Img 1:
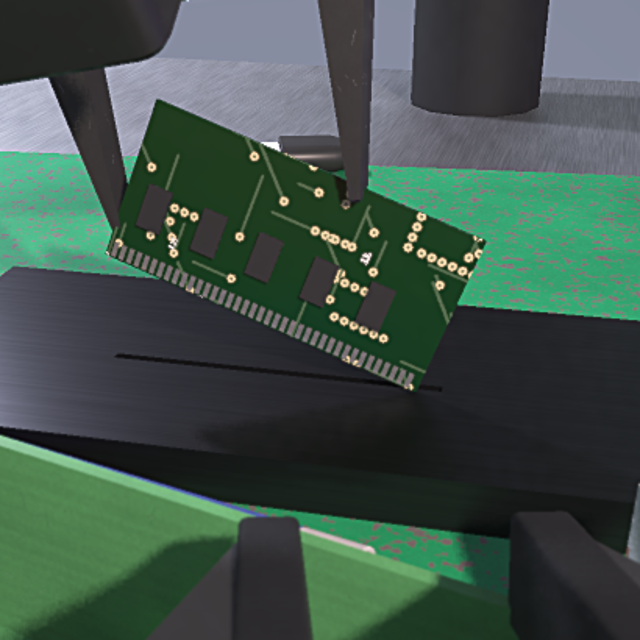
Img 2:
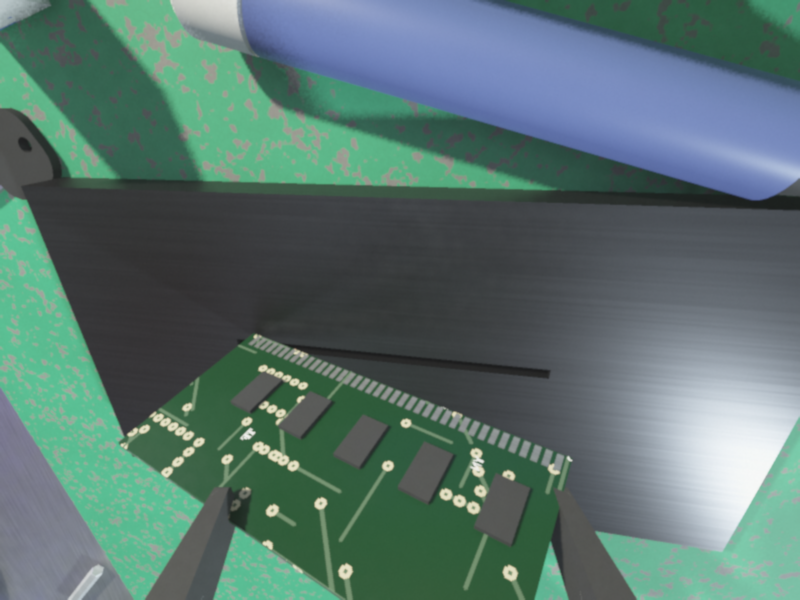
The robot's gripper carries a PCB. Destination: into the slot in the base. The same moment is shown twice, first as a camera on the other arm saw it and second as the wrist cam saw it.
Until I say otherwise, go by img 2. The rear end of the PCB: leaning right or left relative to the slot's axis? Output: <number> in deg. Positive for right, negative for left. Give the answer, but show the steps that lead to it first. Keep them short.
Leading end at [383, 385]
30 mm back along its center line: [295, 499]
If it were straight, that would be at [344, 500]
The difference has a component of 47.9 px left
At about 5.9 px/mm, that's 47.9 / 5.9 = 8.1 mm
Its rear end leans asin(8.1 / 30) = 16° that way, so its leading end points right
Final answer: -16
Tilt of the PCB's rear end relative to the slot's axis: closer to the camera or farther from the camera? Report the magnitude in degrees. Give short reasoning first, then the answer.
If it were straight, the PCB would be seen about 40° from end-on
It's seen about 56° from end-on
Its rear end leans 56 - 40 = 16° farther from the camera, so its leading end points closer to the camera
Final answer: 16° farther
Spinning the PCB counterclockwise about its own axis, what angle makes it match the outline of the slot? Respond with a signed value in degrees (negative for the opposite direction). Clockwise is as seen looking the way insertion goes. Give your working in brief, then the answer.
Across its leading end, its midline runs from [259, 337] to [561, 455]
Matched to the slot, that would run from [259, 337] to [561, 455]
So it's rolled about 0°
Final answer: 0
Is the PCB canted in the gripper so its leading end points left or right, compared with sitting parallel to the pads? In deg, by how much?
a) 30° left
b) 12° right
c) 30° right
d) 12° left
c
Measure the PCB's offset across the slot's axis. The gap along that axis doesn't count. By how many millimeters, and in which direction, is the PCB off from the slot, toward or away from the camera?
2.7 mm toward the camera
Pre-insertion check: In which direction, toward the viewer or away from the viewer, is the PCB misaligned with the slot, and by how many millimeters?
Toward the viewer, 2.7 mm
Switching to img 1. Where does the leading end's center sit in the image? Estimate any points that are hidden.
[259, 322]
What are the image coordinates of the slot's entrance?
[273, 371]
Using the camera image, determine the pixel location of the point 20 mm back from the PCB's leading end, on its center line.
[290, 244]
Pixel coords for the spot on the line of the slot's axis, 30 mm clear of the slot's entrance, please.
[273, 254]
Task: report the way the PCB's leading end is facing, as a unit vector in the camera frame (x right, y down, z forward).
[-0.36, 0.86, 0.37]
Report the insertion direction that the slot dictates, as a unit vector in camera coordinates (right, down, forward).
[0.00, 0.88, 0.47]
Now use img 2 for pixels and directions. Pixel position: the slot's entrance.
[383, 357]
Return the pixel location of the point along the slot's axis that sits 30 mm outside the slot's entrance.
[350, 444]
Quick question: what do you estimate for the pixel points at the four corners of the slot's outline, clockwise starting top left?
[239, 339], [546, 369], [545, 378], [241, 347]
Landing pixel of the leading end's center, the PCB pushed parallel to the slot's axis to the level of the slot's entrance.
[394, 352]
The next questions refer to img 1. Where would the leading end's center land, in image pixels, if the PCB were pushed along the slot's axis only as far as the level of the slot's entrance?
[259, 373]
